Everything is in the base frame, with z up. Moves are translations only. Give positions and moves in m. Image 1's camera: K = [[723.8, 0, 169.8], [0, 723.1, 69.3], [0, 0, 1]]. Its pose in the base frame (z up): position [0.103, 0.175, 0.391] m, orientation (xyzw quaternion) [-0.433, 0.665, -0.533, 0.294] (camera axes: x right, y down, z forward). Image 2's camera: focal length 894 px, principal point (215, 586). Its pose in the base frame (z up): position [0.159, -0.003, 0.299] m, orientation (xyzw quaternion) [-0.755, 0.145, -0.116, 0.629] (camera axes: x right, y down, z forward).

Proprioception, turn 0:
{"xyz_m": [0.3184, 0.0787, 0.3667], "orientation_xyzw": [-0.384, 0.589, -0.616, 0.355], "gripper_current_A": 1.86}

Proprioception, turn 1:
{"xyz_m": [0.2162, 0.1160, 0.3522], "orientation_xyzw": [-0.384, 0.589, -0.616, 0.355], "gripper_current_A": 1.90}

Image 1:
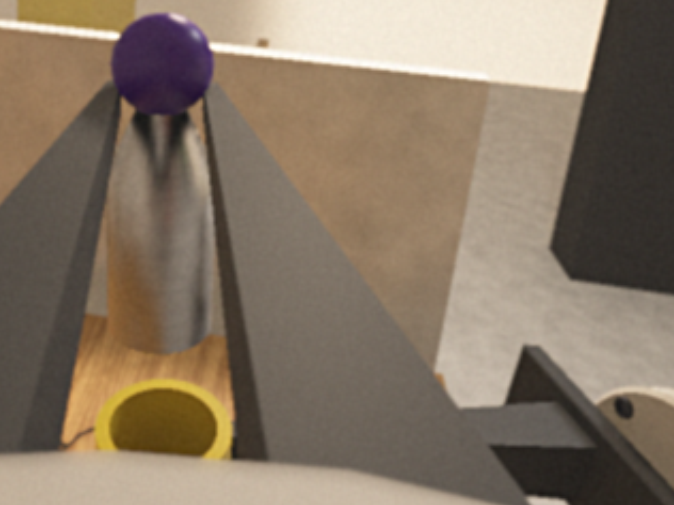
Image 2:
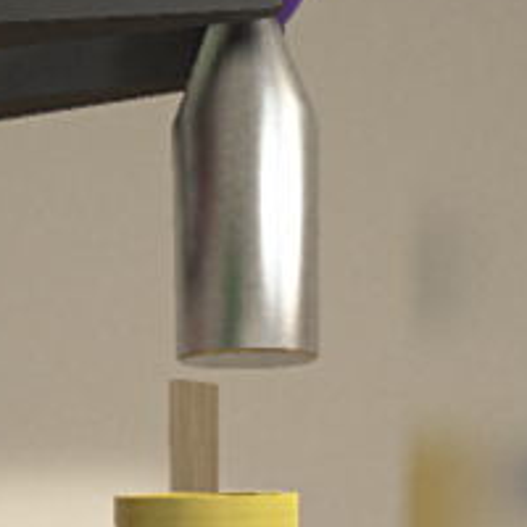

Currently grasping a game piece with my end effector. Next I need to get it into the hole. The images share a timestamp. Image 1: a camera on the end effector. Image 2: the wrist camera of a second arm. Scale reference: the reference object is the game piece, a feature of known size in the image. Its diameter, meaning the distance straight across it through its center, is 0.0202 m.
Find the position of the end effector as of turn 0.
[0.3184, 0.0787, 0.3667]

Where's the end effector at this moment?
[0.2162, 0.1160, 0.3522]

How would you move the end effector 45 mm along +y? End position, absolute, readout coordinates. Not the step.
[0.2162, 0.1610, 0.3522]
